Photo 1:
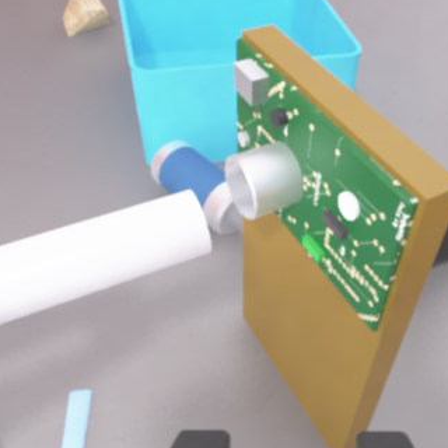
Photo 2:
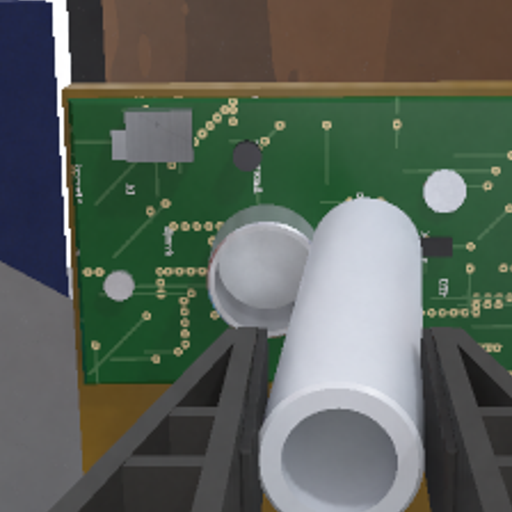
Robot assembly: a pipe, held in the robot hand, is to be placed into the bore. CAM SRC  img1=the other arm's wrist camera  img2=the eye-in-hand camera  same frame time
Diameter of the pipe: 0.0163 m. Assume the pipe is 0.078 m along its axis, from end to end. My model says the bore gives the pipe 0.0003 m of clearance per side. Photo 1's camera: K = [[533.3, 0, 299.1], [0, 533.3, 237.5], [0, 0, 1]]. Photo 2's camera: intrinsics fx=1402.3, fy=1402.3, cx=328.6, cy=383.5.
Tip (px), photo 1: [199, 221]
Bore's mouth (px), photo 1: [239, 188]
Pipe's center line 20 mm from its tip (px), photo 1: [119, 246]
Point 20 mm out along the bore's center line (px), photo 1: [175, 211]
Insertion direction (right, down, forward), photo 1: [0.84, -0.35, 0.41]
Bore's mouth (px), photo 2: [266, 281]
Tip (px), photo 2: [366, 252]
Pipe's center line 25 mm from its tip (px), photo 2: [359, 301]
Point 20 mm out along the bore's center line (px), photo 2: [266, 312]
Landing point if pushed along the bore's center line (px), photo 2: [358, 227]
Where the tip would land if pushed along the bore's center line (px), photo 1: [265, 197]

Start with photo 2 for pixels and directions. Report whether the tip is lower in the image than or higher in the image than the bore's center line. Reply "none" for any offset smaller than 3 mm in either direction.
Higher

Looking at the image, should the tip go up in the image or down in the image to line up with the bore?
Down

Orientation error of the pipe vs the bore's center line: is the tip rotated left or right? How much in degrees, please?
6° right

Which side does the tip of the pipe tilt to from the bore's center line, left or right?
Right

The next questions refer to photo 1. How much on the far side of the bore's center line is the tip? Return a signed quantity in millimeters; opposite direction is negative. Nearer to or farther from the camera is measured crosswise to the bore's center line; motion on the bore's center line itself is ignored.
-16.6

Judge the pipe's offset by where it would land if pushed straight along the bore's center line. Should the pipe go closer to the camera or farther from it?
Farther

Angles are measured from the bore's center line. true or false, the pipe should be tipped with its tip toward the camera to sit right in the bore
false
